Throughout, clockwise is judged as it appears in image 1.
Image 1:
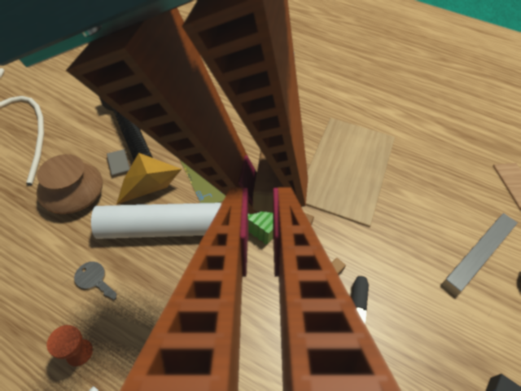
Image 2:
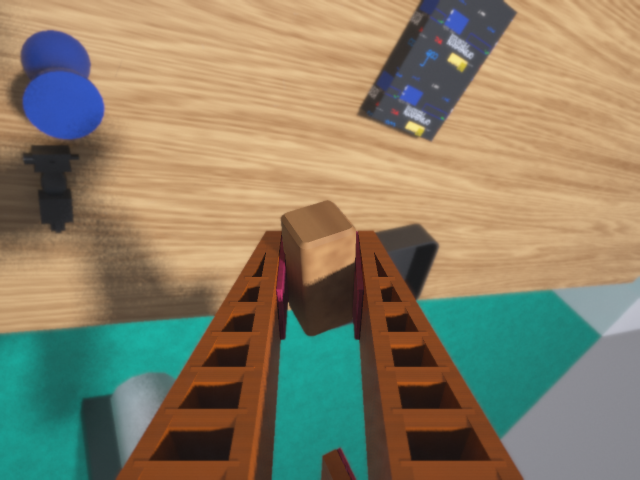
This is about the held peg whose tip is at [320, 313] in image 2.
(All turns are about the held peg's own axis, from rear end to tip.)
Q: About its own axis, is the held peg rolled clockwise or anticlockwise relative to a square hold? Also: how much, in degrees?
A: 26° clockwise
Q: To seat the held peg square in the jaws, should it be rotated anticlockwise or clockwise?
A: Anticlockwise
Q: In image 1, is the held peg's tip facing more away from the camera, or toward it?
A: Toward
